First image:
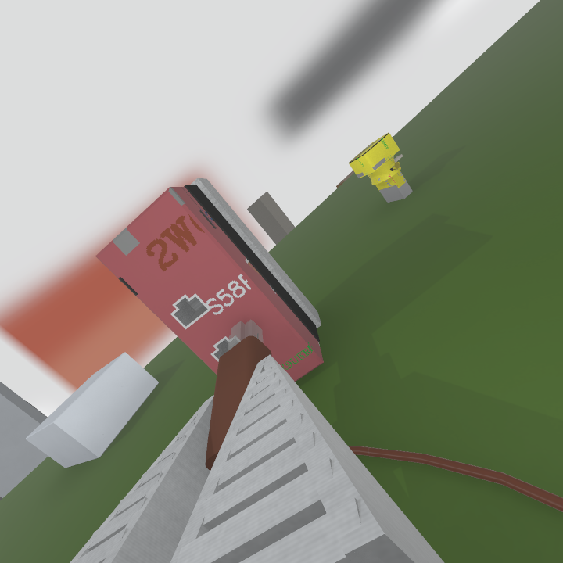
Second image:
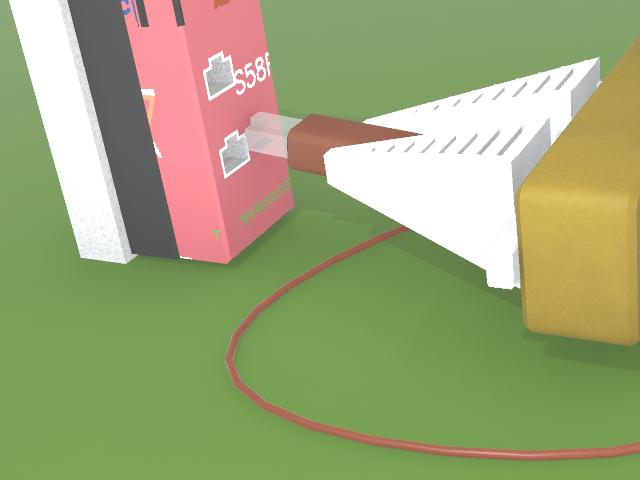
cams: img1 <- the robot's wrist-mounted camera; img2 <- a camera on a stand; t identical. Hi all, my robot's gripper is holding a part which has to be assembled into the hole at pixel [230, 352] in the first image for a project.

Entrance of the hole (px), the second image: (234, 155)
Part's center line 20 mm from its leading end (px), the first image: (245, 365)
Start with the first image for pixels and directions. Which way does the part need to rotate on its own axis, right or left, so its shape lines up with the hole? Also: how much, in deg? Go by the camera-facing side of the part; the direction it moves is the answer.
0°
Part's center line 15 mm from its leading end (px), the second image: (300, 140)
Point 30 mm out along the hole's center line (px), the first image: (214, 403)
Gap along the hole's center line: 1 mm
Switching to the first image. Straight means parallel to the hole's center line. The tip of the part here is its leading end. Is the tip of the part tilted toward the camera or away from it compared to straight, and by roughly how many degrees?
Toward the camera, 4°
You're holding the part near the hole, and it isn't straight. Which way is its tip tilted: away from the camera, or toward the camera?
toward
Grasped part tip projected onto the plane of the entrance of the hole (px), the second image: (253, 131)
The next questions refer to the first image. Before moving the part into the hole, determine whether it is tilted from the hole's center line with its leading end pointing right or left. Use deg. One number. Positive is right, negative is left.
-7
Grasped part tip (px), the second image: (255, 131)
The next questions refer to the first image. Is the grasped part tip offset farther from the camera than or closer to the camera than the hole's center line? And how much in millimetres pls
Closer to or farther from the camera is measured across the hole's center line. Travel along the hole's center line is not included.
11 mm closer
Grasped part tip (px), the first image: (245, 332)
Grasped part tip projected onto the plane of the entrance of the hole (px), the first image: (245, 331)
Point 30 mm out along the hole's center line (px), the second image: (326, 161)
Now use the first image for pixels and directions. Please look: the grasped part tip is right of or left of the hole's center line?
Right
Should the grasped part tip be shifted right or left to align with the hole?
Left
